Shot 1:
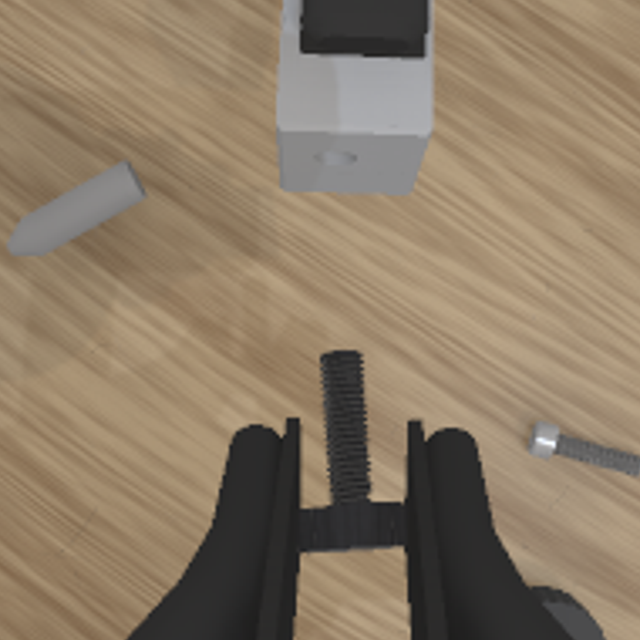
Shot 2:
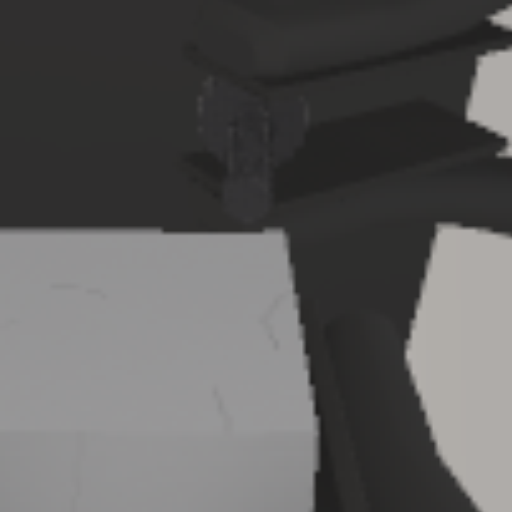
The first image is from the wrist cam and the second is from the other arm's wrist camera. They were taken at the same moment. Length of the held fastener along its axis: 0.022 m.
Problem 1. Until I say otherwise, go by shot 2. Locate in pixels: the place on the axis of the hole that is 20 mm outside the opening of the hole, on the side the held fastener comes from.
(161, 239)
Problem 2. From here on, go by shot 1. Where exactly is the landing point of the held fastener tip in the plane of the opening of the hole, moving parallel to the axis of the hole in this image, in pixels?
(346, 134)
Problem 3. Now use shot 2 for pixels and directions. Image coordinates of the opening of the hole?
(161, 351)
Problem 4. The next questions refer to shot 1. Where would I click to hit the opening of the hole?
(335, 158)
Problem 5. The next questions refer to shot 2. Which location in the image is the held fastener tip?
(246, 201)
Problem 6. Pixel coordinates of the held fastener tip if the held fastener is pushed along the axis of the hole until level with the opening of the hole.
(264, 340)
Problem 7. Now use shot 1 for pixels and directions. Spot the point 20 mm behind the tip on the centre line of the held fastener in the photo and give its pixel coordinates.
(353, 535)
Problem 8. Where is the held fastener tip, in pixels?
(341, 354)
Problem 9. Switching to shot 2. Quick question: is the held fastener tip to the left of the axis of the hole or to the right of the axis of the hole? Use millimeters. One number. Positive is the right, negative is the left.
8
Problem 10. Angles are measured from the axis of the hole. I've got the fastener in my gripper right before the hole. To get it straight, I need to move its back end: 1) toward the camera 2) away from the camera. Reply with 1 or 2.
2
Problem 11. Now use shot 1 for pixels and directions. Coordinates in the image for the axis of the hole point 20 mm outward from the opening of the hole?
(331, 314)
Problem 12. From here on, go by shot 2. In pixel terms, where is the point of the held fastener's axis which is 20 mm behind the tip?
(253, 109)
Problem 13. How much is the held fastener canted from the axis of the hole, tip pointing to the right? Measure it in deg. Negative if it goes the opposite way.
-5.3
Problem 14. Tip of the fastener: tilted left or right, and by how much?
Left by 5.3°
